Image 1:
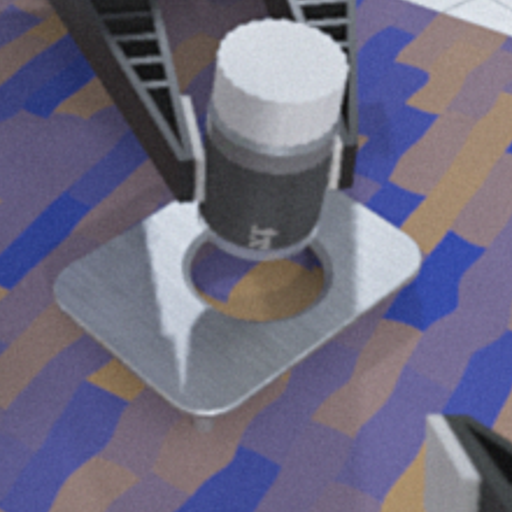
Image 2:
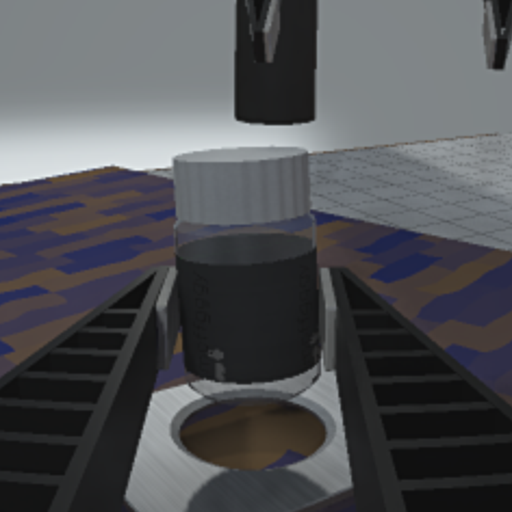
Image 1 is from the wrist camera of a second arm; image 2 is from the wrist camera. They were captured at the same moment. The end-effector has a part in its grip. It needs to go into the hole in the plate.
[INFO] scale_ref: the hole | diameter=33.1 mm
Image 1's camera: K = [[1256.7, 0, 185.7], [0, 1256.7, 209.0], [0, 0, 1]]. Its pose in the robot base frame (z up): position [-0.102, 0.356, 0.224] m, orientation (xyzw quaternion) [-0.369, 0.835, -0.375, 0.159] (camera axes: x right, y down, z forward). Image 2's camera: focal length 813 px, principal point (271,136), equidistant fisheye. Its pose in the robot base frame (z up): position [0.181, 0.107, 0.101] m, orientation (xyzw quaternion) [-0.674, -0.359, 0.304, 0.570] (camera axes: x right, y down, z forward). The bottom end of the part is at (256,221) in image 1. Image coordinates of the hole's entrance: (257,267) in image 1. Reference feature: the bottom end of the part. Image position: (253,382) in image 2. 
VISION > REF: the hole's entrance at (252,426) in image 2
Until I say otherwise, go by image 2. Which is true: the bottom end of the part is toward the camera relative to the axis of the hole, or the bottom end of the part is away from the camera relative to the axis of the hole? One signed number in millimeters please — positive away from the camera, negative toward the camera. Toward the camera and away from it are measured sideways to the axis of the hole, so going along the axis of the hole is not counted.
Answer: -3.0
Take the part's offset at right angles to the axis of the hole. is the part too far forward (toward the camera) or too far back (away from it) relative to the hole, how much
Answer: too far forward, 3.0 mm
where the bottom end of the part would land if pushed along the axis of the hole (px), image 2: (254,432)
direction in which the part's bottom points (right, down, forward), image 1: [-0.07, 0.69, 0.72]
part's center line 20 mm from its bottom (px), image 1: (266,160)
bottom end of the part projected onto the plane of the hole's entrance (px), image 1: (253,259)
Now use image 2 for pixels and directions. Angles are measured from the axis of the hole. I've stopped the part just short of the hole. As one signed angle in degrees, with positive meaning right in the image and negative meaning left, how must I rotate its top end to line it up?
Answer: 3°
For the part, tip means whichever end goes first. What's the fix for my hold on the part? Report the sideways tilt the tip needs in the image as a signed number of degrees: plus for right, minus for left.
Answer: -3°
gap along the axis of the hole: 12.8 mm
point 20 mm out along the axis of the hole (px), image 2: (252,346)
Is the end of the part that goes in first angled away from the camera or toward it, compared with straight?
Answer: toward
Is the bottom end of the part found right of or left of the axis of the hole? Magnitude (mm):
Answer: 0.3 mm right
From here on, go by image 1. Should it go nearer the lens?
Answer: Yes
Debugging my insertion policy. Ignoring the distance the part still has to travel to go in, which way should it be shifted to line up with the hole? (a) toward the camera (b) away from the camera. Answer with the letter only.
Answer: a
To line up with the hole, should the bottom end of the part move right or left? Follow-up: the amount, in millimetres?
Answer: 1.1 mm right
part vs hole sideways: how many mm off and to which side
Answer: 1.1 mm, left
